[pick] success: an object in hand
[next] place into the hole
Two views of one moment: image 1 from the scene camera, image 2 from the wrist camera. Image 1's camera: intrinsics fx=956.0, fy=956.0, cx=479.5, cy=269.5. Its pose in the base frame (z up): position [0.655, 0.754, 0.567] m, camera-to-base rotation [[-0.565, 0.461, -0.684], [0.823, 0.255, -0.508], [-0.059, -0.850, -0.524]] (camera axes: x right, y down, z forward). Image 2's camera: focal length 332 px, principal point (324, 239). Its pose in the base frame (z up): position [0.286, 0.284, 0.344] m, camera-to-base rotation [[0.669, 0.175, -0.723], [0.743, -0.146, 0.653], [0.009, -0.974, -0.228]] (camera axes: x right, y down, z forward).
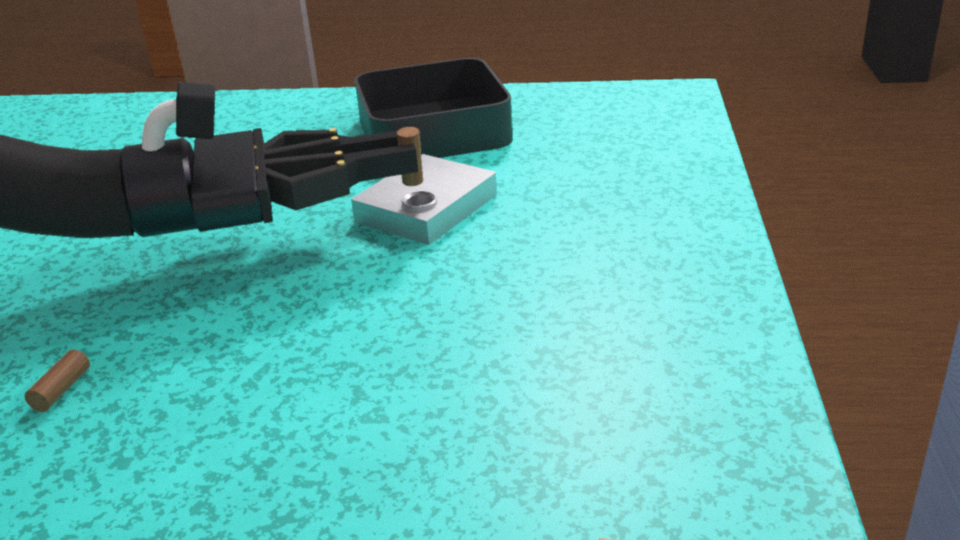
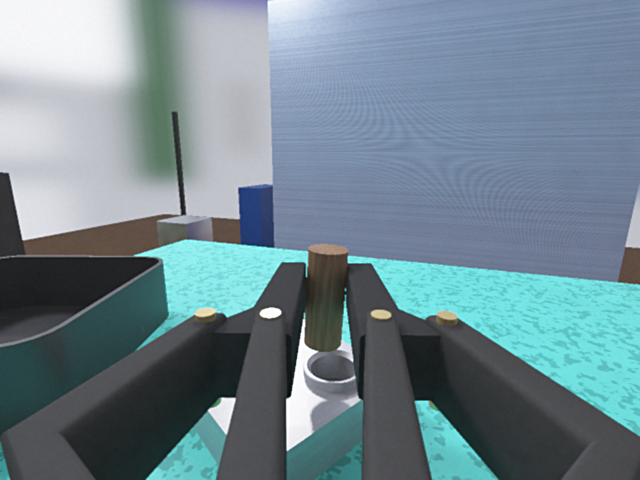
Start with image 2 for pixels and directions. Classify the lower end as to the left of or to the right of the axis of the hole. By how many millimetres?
Left, 4 mm
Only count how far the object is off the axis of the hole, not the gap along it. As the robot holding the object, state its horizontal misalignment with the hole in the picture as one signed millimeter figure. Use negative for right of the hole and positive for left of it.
+4 mm
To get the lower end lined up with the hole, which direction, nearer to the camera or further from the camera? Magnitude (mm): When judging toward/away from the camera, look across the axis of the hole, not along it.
Further, 3 mm
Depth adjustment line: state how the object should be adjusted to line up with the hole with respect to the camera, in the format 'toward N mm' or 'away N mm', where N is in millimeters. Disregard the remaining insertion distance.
away 3 mm
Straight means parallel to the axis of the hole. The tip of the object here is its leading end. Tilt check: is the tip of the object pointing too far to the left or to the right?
left
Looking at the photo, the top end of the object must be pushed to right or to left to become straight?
left
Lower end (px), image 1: (412, 181)
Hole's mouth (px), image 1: (419, 198)
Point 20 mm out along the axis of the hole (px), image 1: (416, 172)
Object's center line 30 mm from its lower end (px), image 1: (409, 142)
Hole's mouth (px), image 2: (333, 364)
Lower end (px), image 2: (322, 341)
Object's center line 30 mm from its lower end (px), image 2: (327, 269)
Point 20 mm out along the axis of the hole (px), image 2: (334, 319)
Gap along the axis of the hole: 12 mm
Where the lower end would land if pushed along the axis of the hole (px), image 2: (322, 367)
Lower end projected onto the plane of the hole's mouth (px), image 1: (414, 196)
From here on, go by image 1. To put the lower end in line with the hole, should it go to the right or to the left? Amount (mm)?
Right, 3 mm
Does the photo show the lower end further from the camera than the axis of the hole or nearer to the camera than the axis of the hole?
Further
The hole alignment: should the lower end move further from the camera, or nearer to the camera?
Nearer
